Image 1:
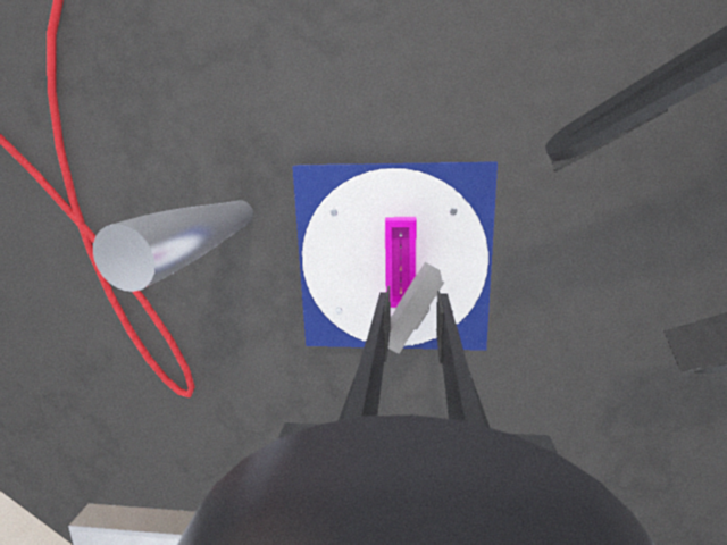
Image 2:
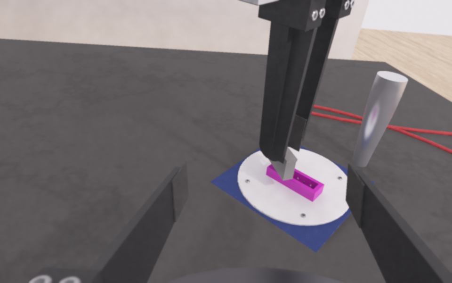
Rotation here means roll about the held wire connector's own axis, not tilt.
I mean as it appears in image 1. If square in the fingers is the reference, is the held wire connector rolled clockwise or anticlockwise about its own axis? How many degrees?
29.8° clockwise
